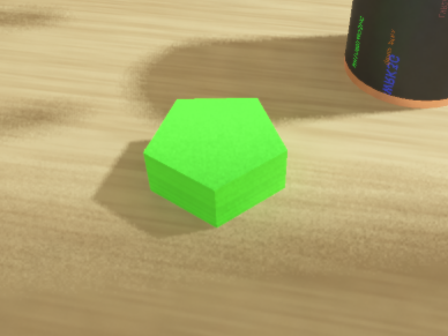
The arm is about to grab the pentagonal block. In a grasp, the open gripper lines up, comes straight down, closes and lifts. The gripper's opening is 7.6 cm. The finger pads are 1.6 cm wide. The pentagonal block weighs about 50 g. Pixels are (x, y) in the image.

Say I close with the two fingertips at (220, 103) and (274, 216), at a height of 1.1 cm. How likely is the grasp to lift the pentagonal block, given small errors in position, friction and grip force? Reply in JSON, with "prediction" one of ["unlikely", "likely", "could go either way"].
{"prediction": "likely"}
